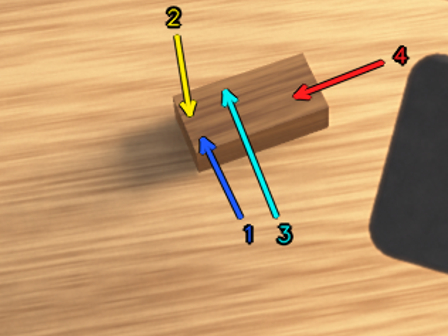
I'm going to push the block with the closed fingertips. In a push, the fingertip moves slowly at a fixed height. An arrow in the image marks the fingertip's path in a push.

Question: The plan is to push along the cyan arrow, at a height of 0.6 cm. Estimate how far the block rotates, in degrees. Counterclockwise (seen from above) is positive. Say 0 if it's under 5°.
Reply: -43
